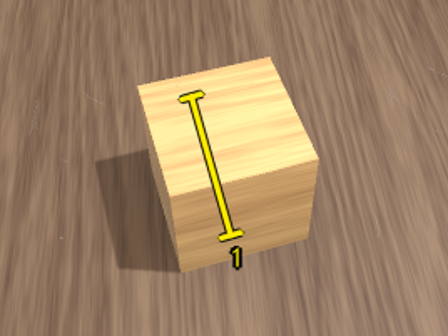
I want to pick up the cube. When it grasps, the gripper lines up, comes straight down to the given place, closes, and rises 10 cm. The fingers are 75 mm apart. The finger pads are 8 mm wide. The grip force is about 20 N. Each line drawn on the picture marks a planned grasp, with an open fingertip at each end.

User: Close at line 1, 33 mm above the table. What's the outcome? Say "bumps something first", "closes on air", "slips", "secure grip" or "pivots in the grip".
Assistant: secure grip
